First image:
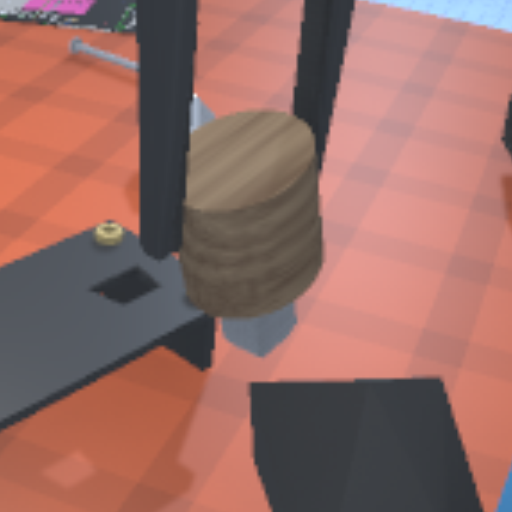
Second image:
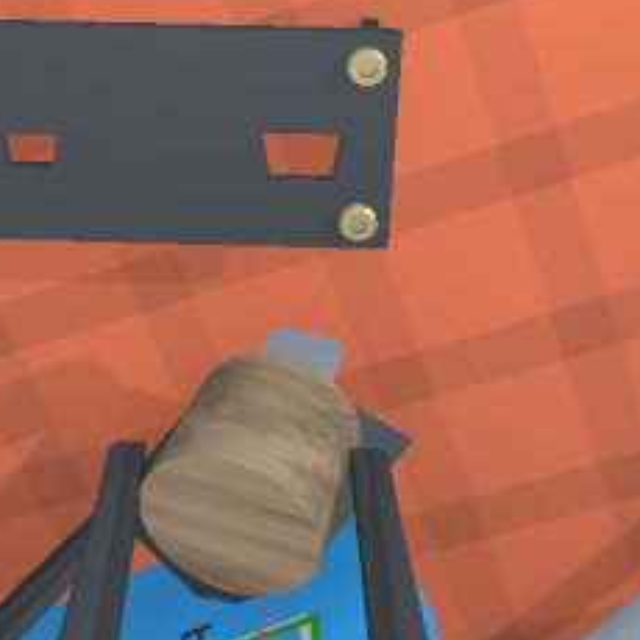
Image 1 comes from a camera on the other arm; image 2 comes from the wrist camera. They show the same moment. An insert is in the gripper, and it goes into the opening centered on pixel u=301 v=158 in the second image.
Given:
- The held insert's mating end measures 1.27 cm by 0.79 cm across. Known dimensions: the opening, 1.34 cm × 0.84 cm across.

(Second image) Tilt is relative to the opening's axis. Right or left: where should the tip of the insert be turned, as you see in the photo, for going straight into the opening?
left
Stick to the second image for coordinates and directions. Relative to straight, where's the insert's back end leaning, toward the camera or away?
It's leaning toward the camera.
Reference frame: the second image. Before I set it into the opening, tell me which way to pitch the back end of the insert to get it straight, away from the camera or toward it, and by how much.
Away from the camera by 2°
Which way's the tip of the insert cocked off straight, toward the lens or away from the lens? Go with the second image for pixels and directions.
Away
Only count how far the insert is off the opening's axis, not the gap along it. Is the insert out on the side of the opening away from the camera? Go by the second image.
Yes
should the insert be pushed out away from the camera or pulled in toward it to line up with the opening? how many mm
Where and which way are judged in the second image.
pulled in toward the camera, 34.1 mm
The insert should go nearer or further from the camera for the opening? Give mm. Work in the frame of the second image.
Nearer, 34.1 mm.
